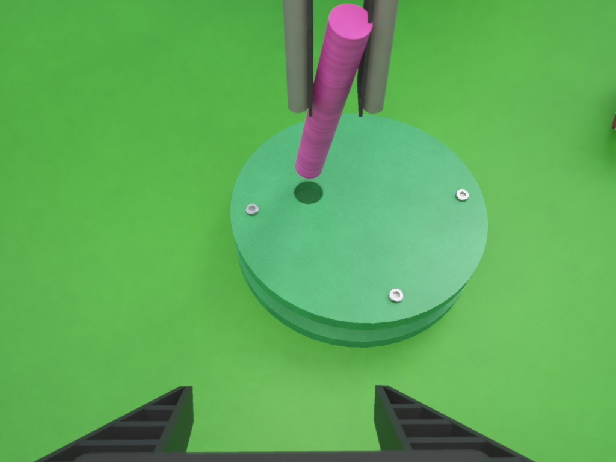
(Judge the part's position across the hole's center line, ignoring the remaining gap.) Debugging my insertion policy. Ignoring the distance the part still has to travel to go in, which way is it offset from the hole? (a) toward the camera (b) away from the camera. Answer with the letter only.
b
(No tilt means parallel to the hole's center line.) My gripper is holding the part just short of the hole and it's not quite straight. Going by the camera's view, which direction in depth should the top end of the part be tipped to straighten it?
Away from the camera
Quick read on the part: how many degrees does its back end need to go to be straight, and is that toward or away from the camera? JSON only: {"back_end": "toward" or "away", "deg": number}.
{"back_end": "away", "deg": 13}
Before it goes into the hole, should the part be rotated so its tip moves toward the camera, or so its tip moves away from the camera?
It should be rotated so its tip moves toward the camera.
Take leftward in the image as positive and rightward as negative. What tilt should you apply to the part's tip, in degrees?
-7°
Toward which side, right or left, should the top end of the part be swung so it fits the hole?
left
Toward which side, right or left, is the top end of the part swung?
right
